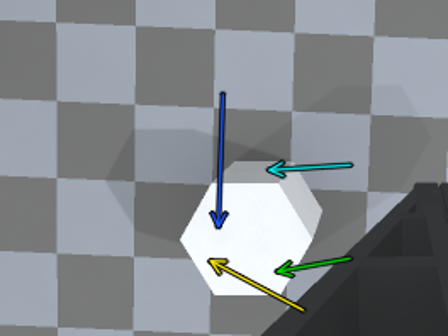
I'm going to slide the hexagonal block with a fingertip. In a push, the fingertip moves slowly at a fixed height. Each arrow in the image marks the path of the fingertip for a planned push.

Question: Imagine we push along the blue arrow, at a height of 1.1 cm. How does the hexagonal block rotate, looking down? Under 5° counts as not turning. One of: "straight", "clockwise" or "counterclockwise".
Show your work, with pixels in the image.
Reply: The push goes from [222, 93] to [218, 226].
In the image, it goes mostly down.
The center of mass is at [255, 224]. Projected to the push's height, it's at [259, 218].
The push's line passes left of the center of mass.
Pushing down, left of the center of mass, turns it counterclockwise.
Answer: counterclockwise
